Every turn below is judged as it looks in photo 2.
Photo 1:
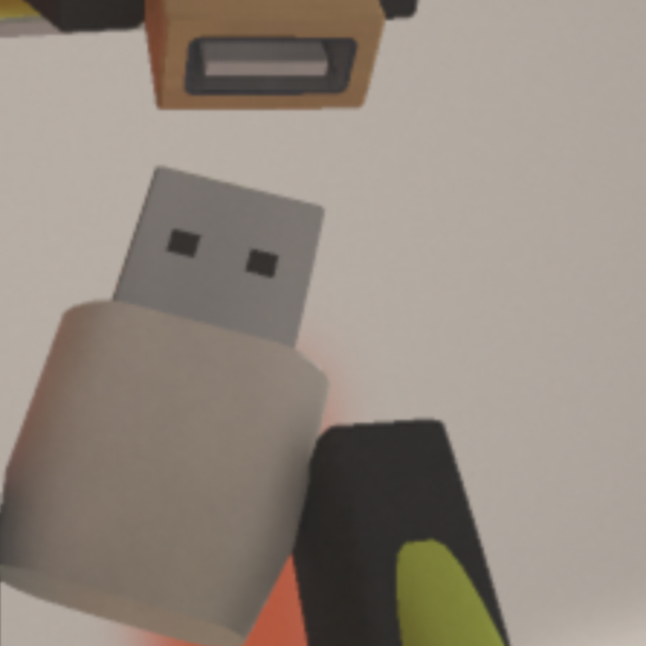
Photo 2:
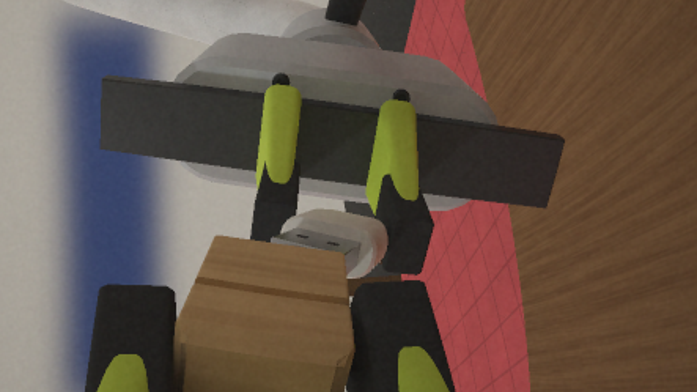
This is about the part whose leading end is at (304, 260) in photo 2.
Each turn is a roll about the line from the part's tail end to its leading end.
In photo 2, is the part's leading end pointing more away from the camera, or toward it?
Toward
